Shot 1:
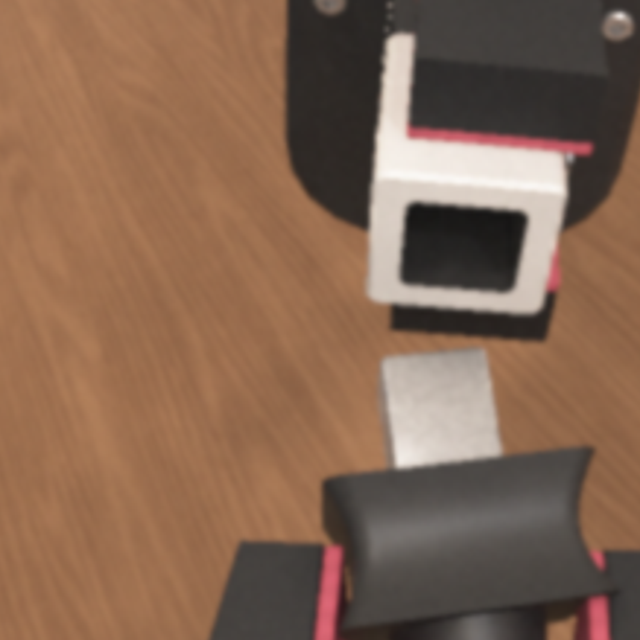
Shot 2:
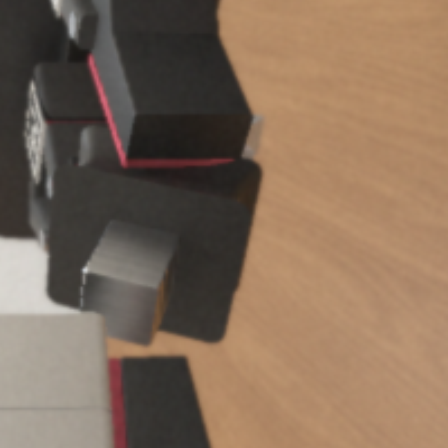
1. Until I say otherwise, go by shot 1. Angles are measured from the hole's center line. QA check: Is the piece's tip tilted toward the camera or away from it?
The tip is tilted 21° toward the camera.

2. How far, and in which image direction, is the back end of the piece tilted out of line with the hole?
10° to the right

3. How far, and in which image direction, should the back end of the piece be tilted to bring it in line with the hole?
10° to the left

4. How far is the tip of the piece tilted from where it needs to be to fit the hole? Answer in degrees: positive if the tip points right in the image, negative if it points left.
-10°

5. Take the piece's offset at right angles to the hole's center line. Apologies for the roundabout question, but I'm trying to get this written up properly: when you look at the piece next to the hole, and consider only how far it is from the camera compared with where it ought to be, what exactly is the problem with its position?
It's too far from the camera

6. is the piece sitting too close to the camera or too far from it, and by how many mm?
too far from the camera, 11.7 mm

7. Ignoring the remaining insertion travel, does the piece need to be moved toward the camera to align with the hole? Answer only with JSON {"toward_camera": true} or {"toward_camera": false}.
{"toward_camera": true}

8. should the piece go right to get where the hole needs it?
yes

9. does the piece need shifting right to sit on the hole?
yes

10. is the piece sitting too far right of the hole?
no
